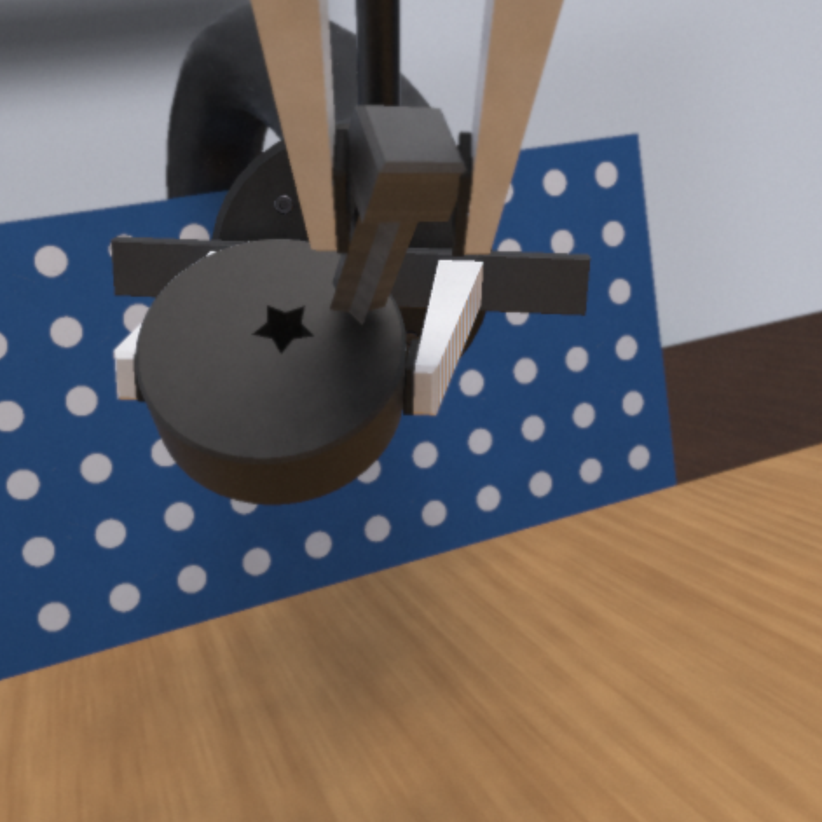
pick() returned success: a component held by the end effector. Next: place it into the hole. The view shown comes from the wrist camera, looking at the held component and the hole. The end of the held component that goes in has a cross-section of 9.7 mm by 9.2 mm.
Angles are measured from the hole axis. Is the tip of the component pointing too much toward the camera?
Yes
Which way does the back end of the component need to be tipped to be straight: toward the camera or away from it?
The back end needs to be tipped toward the camera.
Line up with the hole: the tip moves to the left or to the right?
Left
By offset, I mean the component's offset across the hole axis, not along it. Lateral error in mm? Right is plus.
12 mm
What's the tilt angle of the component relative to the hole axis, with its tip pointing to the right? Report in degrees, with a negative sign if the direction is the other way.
-15
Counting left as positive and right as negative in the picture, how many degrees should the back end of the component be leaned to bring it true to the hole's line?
15°
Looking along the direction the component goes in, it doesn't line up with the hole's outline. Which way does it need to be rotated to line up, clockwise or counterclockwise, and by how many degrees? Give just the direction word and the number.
clockwise 16
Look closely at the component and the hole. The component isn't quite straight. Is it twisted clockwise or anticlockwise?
anticlockwise
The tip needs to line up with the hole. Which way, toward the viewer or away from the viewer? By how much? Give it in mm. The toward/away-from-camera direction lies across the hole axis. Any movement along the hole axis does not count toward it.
Toward, 2 mm
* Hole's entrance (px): (283, 326)
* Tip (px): (355, 300)
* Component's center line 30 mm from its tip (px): (402, 165)
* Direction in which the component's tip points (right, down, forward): [-0.26, 0.57, 0.78]
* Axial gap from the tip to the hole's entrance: 3 mm
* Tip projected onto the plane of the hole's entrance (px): (355, 310)
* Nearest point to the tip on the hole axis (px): (282, 317)
